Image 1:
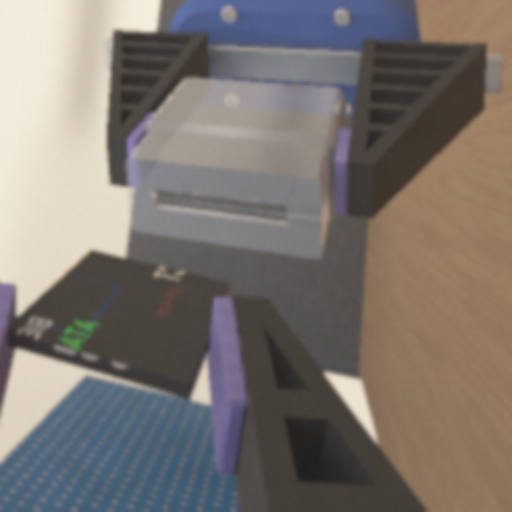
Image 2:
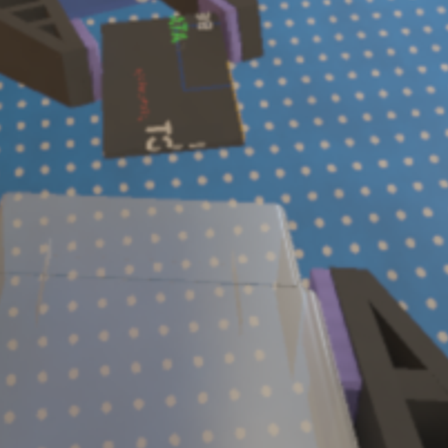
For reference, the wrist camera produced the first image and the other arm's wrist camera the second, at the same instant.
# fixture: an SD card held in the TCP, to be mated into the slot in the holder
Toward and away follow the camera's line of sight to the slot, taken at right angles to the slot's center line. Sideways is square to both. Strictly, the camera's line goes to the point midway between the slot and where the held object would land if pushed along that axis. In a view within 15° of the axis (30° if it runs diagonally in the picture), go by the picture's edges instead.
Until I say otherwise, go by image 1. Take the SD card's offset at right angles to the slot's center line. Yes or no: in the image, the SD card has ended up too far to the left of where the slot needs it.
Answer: Yes

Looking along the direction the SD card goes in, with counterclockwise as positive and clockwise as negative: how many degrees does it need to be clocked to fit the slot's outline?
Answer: 7°

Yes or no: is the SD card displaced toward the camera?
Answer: No

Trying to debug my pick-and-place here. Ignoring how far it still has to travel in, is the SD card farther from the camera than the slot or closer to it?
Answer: Farther

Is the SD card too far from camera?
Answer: Yes

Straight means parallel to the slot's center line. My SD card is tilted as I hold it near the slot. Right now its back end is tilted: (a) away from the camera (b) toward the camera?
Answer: b

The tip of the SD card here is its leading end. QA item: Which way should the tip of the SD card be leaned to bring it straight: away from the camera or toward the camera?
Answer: The tip should be leaned 17° toward the camera.

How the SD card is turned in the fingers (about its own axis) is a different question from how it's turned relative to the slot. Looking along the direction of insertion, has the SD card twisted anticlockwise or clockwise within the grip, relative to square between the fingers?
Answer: clockwise
